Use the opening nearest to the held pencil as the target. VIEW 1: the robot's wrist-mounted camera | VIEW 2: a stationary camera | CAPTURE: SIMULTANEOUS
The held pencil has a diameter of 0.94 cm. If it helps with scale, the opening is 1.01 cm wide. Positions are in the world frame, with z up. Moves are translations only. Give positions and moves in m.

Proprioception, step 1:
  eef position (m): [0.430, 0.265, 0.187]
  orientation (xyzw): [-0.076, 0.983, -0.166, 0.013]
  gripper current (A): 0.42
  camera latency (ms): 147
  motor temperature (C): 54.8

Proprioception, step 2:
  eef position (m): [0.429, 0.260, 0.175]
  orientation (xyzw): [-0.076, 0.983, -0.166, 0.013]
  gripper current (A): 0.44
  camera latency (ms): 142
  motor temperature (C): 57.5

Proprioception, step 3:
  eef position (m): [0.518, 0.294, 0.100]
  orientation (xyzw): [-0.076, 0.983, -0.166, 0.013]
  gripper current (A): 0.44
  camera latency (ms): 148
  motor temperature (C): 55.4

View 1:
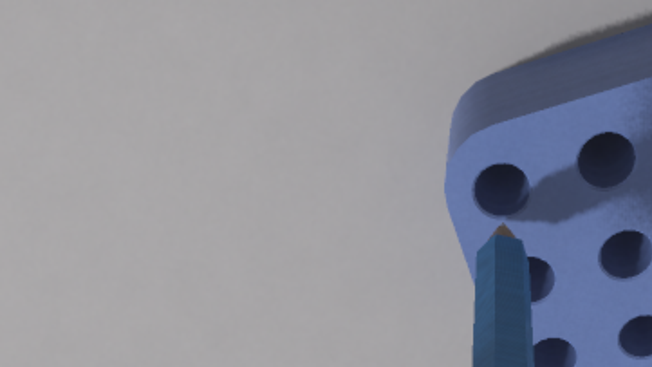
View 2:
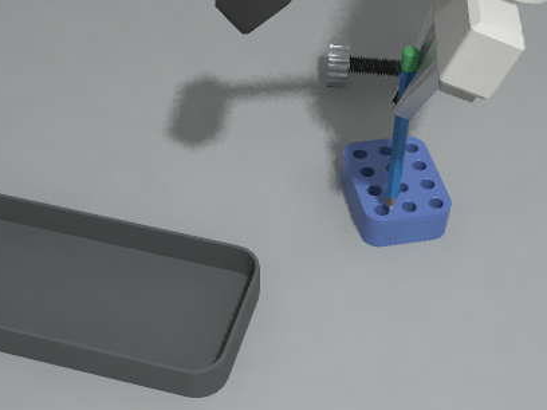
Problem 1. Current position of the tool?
[0.518, 0.294, 0.100]

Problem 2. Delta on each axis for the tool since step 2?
[0.089, 0.034, -0.075]
